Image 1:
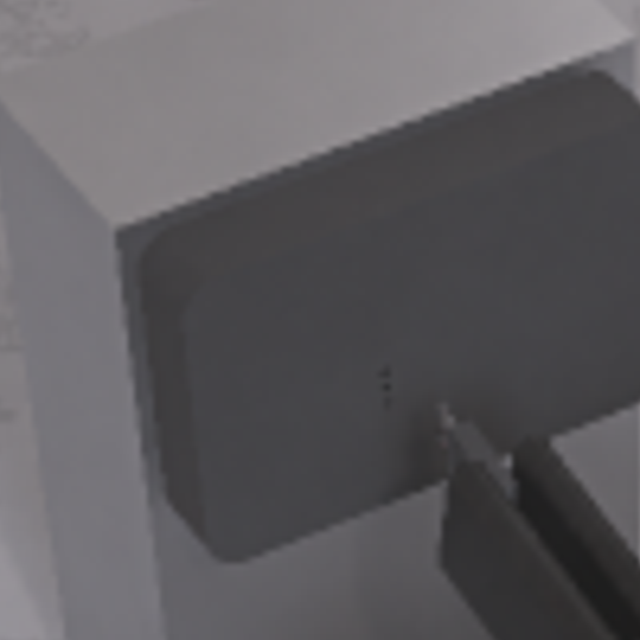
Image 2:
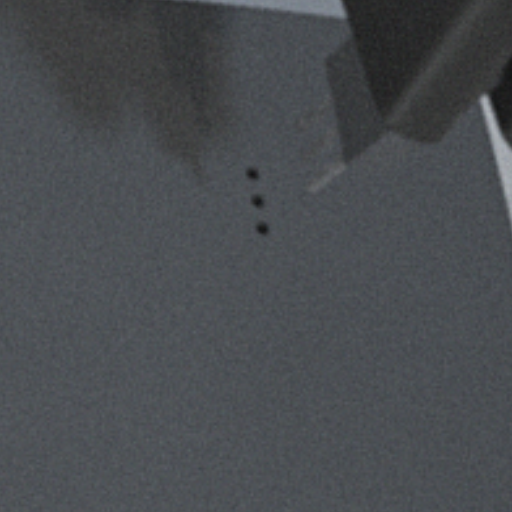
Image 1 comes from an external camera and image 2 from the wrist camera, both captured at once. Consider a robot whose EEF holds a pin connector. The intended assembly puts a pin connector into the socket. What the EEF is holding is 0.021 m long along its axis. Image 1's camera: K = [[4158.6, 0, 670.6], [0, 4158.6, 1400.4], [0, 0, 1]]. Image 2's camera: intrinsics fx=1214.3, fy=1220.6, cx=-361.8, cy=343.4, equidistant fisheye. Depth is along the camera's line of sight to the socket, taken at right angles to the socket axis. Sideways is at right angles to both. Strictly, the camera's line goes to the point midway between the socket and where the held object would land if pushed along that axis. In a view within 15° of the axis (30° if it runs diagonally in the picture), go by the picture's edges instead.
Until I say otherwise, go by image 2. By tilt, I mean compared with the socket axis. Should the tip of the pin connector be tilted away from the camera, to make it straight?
Yes
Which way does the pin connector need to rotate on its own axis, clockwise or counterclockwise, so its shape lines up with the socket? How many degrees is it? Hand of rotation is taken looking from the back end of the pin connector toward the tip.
3° counterclockwise
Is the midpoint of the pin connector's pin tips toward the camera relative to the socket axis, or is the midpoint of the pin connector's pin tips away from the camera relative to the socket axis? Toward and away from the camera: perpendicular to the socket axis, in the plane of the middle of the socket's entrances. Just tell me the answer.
toward
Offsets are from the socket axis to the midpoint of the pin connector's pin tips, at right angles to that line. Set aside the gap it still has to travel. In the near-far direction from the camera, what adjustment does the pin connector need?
Move it farther from the camera.
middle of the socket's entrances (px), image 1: (386, 388)
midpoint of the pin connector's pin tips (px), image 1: (440, 421)
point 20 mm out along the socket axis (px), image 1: (460, 469)
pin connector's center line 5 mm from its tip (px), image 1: (455, 442)
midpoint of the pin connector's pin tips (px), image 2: (306, 156)
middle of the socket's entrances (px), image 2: (257, 199)
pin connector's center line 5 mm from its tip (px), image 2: (342, 126)
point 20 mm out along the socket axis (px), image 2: (372, 86)
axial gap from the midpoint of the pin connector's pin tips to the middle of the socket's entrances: 11.7 mm
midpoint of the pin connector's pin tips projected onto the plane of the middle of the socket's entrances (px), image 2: (243, 216)
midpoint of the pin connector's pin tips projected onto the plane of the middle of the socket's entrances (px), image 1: (397, 374)
